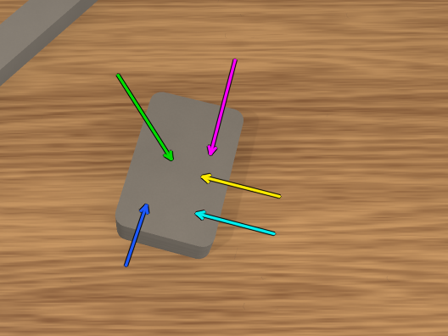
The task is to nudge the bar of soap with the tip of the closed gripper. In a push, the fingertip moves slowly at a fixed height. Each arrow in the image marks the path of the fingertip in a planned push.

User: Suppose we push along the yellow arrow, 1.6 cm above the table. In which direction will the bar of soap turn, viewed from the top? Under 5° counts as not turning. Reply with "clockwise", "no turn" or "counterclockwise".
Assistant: no turn
